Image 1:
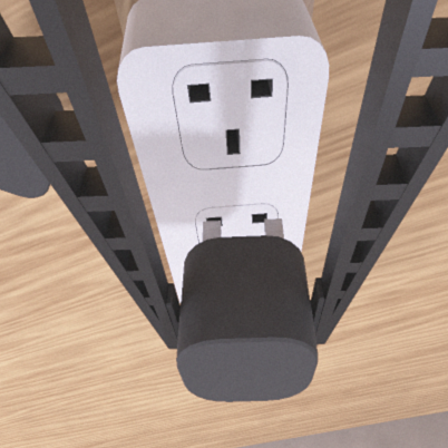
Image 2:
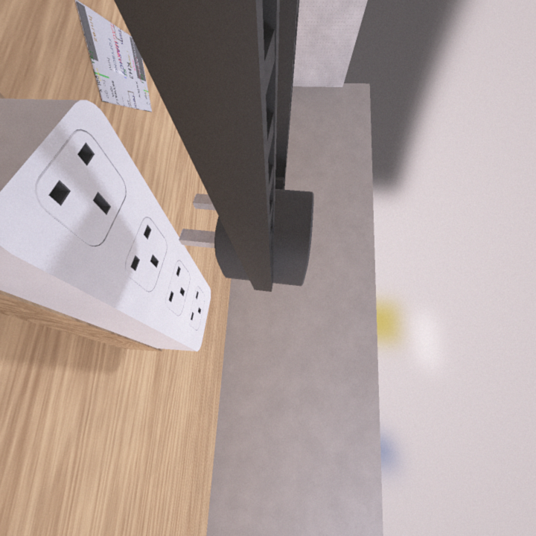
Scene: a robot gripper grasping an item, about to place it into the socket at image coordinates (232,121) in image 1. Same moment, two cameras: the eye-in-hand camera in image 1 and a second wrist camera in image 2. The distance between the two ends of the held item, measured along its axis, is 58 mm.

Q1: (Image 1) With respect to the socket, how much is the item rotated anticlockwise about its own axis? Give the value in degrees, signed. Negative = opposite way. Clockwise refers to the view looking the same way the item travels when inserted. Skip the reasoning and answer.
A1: 0.0
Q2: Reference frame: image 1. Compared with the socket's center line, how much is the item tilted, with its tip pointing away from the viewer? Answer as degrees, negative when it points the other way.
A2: 0.8
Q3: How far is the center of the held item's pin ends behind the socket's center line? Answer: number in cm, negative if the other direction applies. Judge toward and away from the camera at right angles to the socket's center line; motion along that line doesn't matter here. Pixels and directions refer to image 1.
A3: 2.48
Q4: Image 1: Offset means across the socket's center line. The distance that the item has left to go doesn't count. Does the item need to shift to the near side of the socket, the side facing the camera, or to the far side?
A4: near
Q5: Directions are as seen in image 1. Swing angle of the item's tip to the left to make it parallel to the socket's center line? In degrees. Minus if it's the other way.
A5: 3.5
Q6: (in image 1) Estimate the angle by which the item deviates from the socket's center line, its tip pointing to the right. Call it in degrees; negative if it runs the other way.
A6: 3.5
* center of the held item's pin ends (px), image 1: (243, 244)
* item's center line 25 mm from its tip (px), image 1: (244, 294)
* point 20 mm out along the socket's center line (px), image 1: (236, 152)
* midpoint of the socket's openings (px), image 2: (90, 191)
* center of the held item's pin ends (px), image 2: (194, 230)
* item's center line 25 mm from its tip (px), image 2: (242, 234)
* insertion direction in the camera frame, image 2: [-1.00, -0.05, 0.05]
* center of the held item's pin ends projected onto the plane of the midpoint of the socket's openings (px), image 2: (124, 226)
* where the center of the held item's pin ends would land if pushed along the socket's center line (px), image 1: (236, 184)
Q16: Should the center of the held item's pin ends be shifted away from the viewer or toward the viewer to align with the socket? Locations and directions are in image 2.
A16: toward
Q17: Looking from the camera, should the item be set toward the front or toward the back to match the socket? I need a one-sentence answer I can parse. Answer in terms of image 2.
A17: It should be set toward the front.
